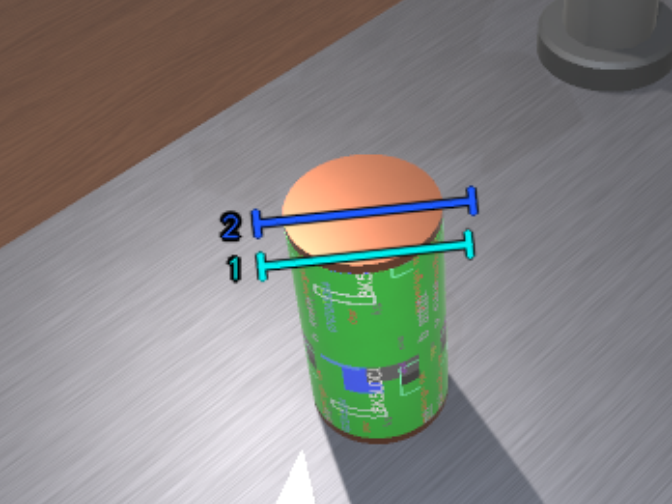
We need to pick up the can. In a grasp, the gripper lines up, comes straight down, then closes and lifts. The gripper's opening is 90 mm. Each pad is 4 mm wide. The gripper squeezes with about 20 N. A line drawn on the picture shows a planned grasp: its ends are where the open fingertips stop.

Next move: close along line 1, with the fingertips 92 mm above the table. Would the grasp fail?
No.
